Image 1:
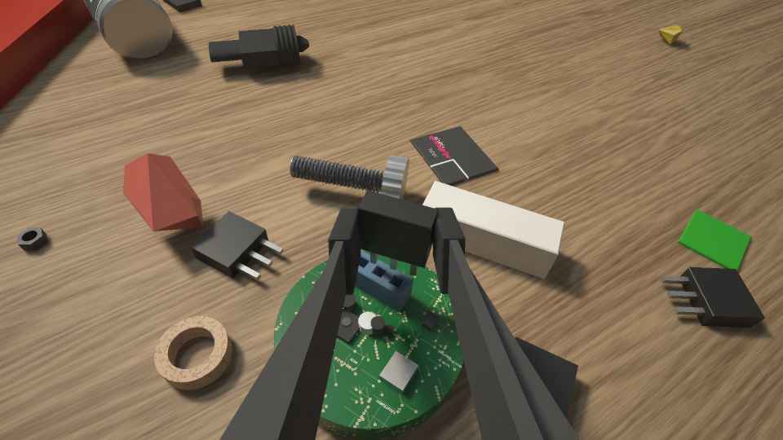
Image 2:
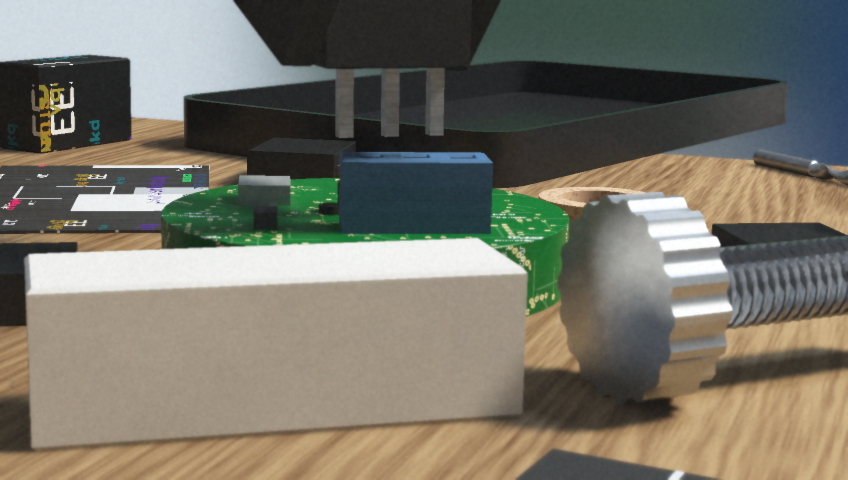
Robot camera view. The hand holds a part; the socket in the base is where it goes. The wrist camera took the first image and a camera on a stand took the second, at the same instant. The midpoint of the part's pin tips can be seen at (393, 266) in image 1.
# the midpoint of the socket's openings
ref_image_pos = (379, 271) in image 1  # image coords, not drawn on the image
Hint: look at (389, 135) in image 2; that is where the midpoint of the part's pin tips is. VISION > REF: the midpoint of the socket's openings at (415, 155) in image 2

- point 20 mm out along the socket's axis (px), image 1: (381, 240)
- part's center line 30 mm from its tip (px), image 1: (397, 216)
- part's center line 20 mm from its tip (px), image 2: (391, 15)
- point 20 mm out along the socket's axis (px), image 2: (417, 38)
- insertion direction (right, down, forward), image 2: [-0.02, 0.98, 0.20]
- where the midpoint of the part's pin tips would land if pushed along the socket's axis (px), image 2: (389, 158)
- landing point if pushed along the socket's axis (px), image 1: (393, 272)
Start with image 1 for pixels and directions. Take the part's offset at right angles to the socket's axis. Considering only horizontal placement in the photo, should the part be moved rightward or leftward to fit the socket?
It should be moved leftward.
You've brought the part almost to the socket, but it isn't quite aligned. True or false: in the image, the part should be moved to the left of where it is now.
True
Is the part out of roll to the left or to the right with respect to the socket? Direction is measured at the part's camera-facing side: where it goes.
right
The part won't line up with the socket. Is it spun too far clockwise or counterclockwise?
It's spun 14° too far counterclockwise.
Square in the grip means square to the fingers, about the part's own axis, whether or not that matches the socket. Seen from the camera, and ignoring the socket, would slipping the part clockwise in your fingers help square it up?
No
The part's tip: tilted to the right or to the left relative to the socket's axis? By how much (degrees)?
0°
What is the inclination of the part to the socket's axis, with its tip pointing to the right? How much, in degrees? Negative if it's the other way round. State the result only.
0
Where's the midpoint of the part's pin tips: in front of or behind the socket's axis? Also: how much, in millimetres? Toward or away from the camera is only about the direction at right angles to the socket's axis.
in front, 0.1 mm
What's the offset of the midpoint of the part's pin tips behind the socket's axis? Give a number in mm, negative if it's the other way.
-0.1
